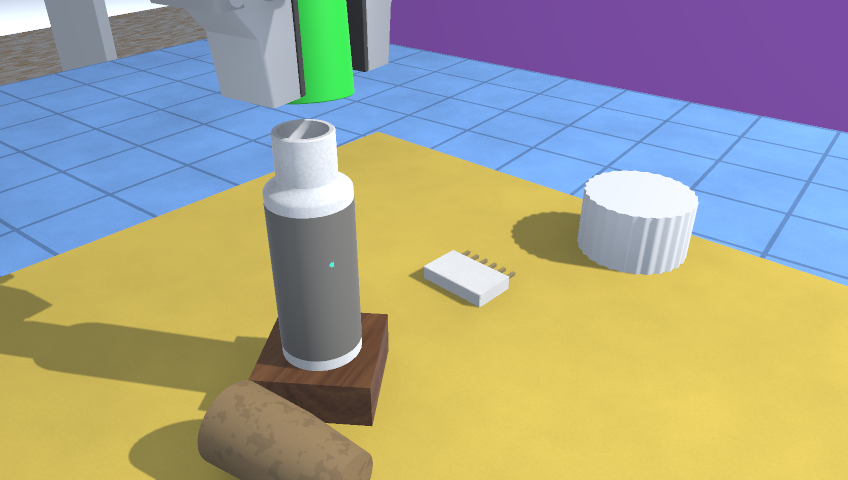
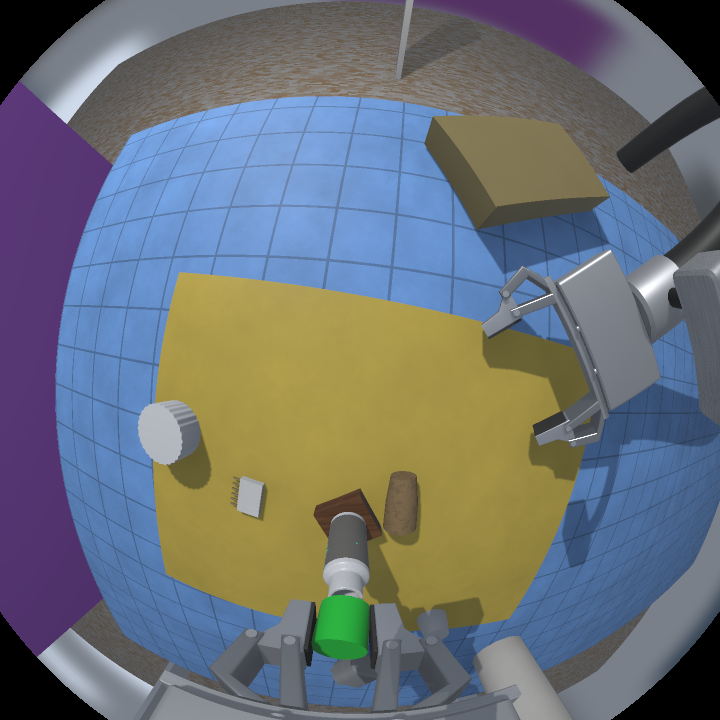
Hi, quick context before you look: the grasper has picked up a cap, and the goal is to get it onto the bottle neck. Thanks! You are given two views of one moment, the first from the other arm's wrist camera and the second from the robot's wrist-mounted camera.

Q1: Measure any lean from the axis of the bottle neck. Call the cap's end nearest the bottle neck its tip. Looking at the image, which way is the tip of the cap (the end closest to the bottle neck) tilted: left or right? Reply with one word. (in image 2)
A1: right

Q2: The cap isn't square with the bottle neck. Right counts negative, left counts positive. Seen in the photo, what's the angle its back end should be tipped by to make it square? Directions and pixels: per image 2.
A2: -5°

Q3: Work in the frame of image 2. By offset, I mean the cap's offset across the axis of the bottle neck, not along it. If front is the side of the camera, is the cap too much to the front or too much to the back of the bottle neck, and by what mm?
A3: Too much to the front, 4 mm.

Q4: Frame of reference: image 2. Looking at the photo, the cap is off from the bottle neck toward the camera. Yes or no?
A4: Yes

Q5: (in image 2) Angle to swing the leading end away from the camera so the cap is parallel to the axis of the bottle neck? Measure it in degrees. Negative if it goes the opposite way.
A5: 7

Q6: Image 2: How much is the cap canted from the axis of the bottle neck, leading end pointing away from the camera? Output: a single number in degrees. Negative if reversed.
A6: -7
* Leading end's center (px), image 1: (310, 96)
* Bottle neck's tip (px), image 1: (302, 129)
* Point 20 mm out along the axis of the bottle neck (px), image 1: (296, 57)
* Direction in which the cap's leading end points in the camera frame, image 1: [0.06, 0.93, 0.37]
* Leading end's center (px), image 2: (345, 607)
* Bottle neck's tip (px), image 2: (345, 598)
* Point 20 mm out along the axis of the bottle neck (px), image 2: (344, 626)
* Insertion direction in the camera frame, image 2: [-0.02, 0.04, 1.00]
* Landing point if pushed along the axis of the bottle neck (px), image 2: (346, 593)
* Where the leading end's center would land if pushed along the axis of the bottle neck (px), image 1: (313, 132)

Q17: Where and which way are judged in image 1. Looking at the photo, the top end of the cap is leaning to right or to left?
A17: left

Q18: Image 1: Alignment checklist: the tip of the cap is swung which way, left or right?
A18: right
